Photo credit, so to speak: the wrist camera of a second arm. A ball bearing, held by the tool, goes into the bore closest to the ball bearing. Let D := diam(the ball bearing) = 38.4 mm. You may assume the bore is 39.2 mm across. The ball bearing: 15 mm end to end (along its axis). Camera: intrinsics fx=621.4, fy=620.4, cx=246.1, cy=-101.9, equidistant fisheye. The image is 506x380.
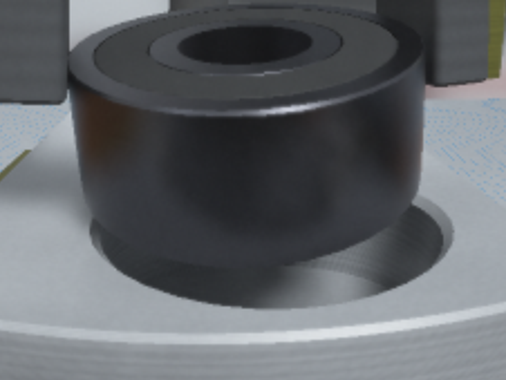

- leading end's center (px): (251, 168)
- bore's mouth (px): (271, 222)
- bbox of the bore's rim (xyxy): [99, 172, 444, 303]
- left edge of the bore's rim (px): (104, 214)
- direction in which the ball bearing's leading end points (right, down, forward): [0.04, 1.00, 0.06]
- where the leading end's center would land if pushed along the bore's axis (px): (250, 219)
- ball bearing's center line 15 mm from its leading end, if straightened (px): (251, 41)
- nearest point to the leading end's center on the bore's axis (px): (272, 171)
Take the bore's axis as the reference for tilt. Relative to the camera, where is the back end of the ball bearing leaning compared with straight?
Toward the camera
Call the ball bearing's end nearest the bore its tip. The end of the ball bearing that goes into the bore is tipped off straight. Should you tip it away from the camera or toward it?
toward
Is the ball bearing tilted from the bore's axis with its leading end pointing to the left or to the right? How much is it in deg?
right, 2.6 deg
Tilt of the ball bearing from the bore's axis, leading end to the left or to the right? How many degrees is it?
right, 2.6 deg
